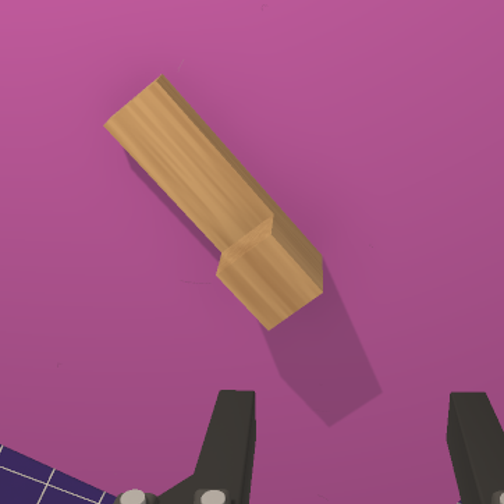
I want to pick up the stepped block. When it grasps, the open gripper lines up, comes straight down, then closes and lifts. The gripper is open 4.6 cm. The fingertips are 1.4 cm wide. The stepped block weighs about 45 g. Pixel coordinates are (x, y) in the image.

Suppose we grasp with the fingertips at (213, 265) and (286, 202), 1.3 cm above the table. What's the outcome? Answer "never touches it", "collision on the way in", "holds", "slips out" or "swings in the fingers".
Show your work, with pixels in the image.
Way in: clear.
The fingers overlap it by 2.4 cm from their tips.
Width at the pads: 3.1 cm
Once gripped, the pads press on it head-on.
Weight: about 45 g
Center of mass: (235, 219), 1.0 cm horizontally from the middle of where it's gripped
The pads can hold that.
Answer: holds
